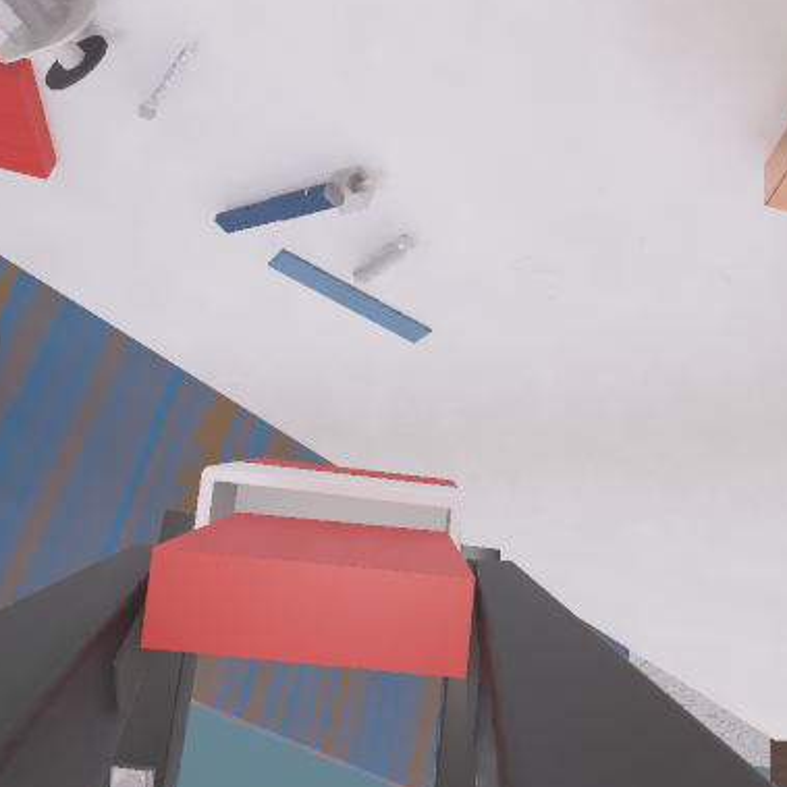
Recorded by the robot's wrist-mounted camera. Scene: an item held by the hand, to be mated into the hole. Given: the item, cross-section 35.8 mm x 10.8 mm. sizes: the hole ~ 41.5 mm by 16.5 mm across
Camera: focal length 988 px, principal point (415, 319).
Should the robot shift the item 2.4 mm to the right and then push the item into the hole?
Not yet. That move goes the wrong way. Shift the item 2.4 mm to the left. Then slide it straight in.
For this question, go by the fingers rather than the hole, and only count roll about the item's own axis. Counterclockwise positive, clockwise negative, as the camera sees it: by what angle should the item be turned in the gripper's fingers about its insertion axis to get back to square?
2.9°
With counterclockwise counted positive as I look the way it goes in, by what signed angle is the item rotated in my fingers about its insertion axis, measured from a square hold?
-2.9°
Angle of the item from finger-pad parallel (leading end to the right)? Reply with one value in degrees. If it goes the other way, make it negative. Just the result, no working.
-1.7
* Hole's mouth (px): (326, 542)
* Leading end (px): (339, 554)
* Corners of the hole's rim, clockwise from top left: (213, 480), (451, 508), (441, 605), (200, 577)
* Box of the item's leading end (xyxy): [229, 511, 447, 597]
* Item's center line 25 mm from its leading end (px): (329, 573)
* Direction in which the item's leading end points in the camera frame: [-0.02, 0.13, 0.99]
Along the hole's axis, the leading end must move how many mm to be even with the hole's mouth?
Unclear from nearly end-on: probably 0 to 19 mm. A look from the side would help.
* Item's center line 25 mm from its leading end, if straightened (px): (323, 576)
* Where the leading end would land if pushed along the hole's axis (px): (340, 552)
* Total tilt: 2.0 deg
